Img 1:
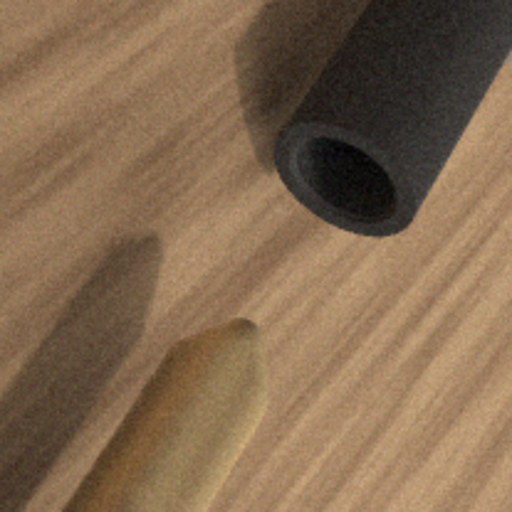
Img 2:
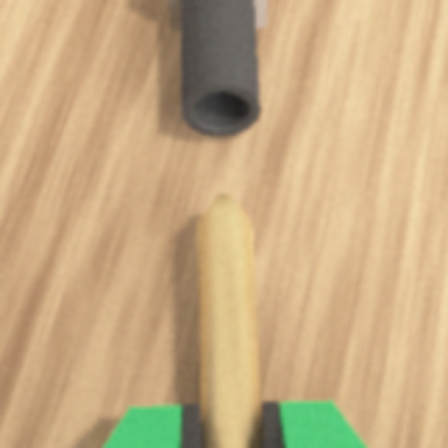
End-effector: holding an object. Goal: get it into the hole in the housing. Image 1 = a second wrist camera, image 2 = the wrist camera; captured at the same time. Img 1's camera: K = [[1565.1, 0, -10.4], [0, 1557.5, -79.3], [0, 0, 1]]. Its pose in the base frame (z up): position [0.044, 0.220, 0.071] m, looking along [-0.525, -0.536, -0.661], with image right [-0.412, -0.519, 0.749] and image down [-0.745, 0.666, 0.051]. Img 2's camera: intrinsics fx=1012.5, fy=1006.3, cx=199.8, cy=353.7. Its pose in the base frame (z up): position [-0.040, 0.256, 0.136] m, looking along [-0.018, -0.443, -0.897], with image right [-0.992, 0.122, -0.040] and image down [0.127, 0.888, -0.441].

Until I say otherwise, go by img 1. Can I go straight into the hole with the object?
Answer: Yes. It's lined up and straight, so guide it straight in.
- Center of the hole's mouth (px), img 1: [342, 180]
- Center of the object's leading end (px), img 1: [248, 330]
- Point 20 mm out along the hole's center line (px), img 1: [228, 362]
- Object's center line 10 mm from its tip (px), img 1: [184, 432]
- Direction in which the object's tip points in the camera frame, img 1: [0.56, -0.58, 0.59]
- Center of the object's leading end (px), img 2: [223, 198]
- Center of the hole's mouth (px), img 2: [221, 112]
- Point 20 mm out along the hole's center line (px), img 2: [224, 216]
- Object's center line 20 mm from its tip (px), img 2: [227, 314]
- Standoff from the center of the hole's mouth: 17 mm
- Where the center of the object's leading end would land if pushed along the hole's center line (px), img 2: [221, 111]
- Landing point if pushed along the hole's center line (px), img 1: [342, 180]
